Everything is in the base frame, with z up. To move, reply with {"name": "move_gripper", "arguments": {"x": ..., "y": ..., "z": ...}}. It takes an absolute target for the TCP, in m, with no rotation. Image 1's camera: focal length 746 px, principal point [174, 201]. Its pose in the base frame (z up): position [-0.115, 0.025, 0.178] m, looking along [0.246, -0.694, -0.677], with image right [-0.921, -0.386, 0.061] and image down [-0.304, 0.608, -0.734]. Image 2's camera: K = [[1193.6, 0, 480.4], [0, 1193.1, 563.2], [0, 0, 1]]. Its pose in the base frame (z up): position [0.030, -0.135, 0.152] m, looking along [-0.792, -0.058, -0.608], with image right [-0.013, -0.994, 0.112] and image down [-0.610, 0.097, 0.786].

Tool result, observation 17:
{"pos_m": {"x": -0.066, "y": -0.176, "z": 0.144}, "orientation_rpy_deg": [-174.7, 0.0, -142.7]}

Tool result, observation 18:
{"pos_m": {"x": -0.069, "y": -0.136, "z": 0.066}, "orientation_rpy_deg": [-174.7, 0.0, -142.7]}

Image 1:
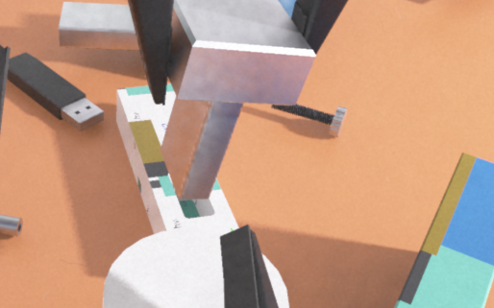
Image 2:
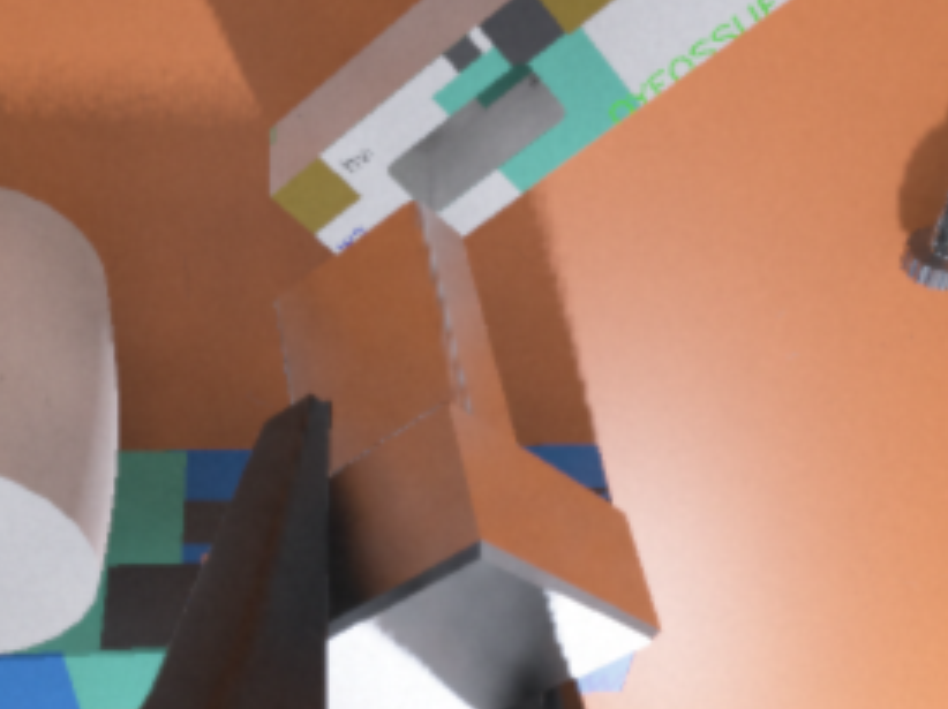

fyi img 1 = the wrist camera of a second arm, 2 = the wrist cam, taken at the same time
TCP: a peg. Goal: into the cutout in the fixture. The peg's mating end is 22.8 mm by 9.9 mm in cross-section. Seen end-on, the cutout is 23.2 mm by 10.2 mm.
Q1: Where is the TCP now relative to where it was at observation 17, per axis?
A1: {"x": -0.003, "y": 0.040, "z": -0.078}
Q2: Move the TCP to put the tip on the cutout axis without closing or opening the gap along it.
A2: {"name": "move_gripper", "arguments": {"x": -0.067, "y": -0.151, "z": 0.066}}
